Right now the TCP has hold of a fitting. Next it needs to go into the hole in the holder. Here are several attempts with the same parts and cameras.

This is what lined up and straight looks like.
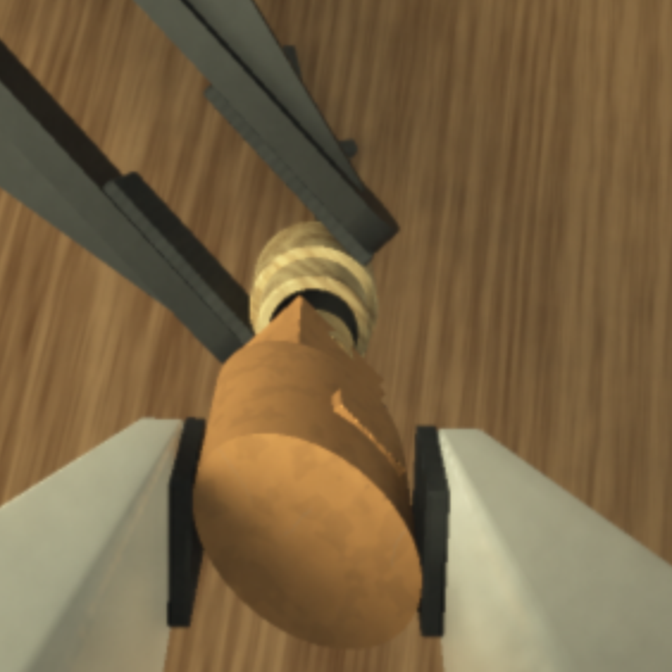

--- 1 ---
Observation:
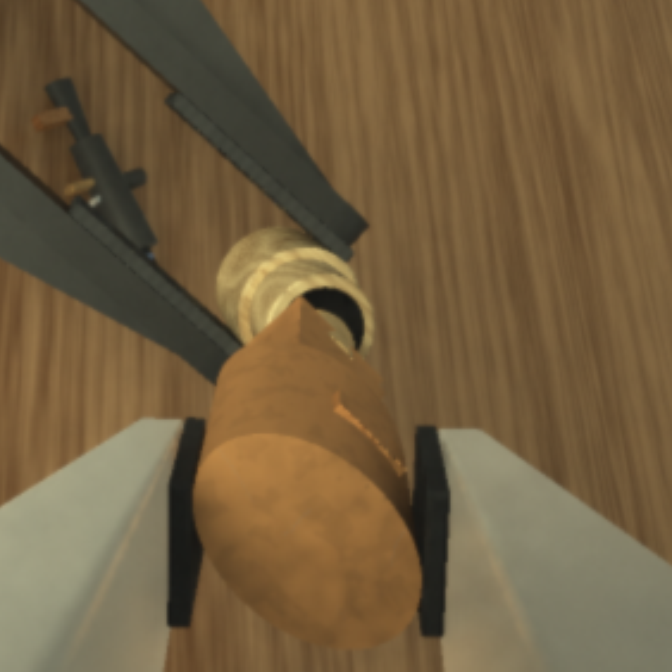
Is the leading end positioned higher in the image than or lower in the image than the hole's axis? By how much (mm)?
Lower, 1 mm
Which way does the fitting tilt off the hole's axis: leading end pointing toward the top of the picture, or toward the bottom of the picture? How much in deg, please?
Up, 2 degrees
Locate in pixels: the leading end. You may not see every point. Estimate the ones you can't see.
[312, 341]

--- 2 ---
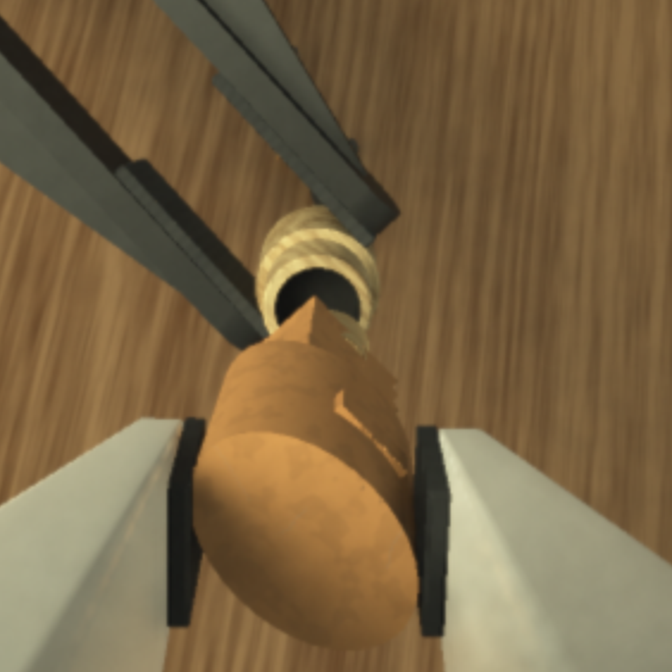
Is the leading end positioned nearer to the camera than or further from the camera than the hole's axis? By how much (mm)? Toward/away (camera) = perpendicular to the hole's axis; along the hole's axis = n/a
Further, 1 mm
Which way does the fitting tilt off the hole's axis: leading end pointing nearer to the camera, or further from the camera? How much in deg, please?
Nearer, 1 degree
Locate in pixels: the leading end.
[329, 342]

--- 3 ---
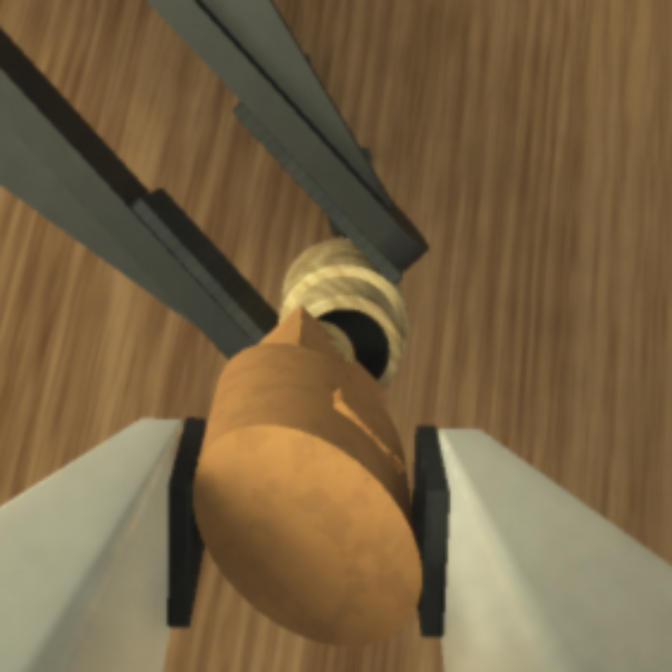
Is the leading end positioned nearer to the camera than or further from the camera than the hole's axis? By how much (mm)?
Nearer, 1 mm
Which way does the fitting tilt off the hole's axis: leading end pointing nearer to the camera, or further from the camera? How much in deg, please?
Further, 2 degrees
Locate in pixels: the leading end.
[313, 353]

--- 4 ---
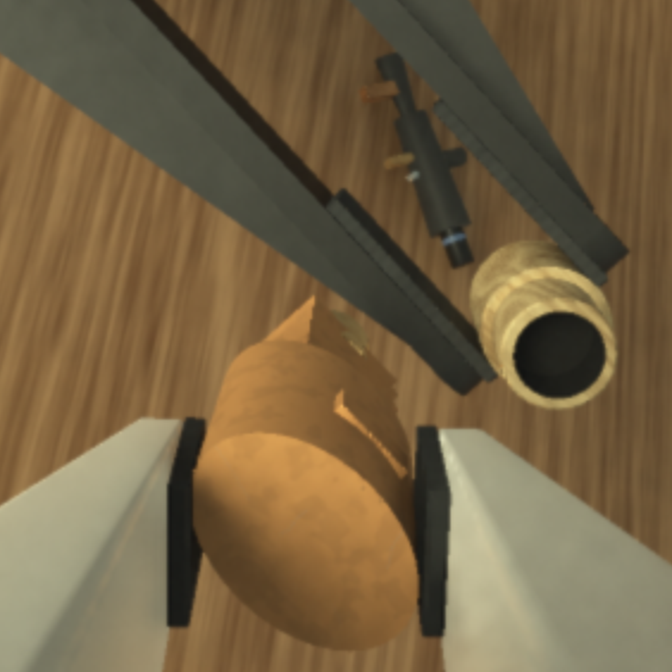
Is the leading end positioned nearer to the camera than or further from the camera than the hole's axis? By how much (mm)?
Nearer, 10 mm
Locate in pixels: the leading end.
[328, 341]

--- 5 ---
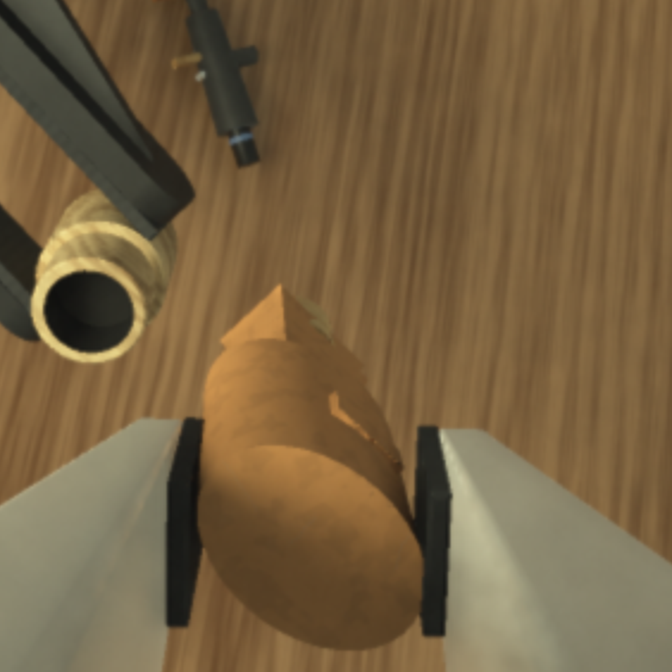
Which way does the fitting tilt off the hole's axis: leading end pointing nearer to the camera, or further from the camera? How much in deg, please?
Further, 5 degrees
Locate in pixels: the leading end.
[290, 326]

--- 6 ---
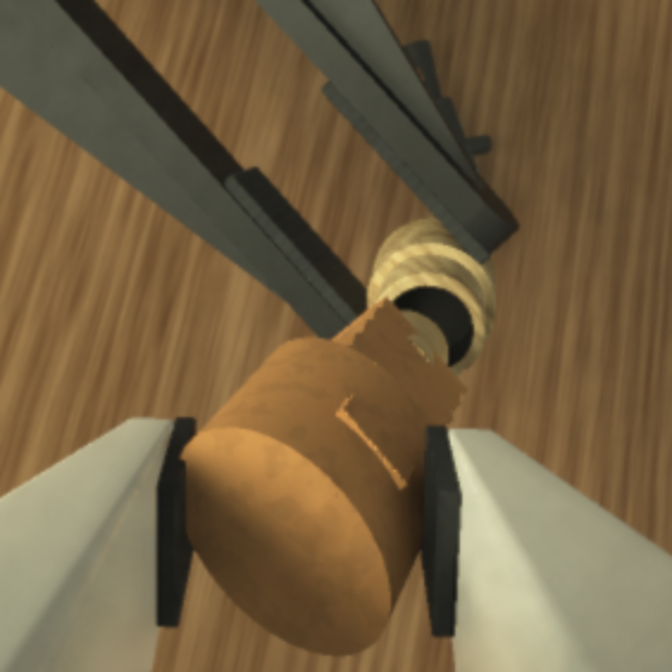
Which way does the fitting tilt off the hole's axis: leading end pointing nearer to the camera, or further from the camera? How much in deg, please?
Nearer, 2 degrees
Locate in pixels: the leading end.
[411, 343]

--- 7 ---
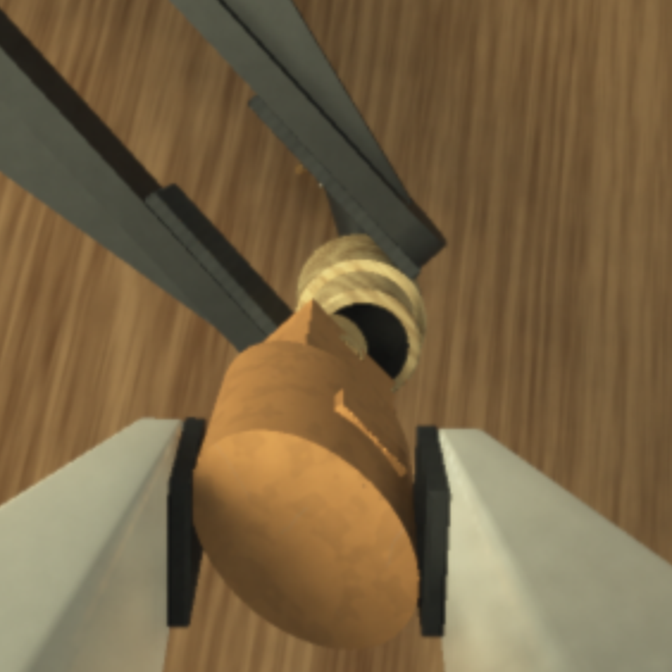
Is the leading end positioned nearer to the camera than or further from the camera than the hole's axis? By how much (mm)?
0 mm
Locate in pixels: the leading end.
[326, 345]
